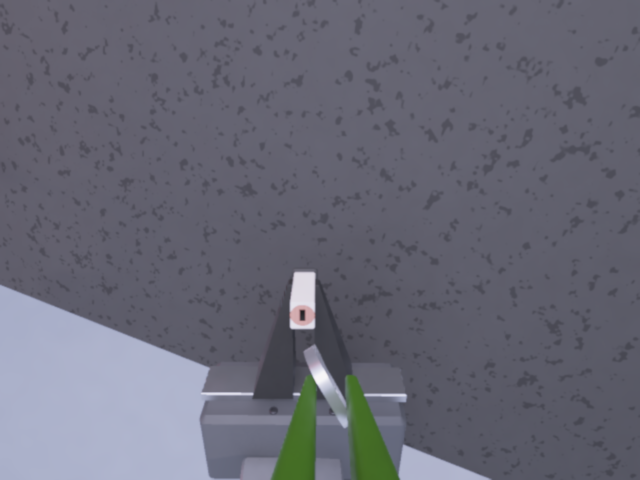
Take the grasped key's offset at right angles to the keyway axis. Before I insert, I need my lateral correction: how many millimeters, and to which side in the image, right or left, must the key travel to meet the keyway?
5.8 mm, left

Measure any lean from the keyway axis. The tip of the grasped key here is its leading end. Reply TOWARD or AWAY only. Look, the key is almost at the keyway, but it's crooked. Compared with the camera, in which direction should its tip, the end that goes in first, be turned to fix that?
TOWARD

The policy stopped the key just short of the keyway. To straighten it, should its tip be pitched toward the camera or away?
Its tip should be pitched toward the camera.

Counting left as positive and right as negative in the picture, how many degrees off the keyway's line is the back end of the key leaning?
-7°

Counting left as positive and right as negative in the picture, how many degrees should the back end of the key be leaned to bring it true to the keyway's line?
7°

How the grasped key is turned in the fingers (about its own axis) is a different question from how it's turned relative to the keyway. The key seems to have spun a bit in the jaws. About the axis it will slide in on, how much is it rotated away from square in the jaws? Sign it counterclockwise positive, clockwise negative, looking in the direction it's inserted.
30°

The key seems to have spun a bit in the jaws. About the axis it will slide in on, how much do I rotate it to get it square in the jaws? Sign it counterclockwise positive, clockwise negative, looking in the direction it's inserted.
-30°

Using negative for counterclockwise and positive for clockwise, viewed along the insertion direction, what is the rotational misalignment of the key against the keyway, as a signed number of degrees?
-29°

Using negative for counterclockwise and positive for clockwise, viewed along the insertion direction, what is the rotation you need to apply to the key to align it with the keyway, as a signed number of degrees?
+29°

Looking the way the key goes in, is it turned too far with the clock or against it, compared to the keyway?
Against it
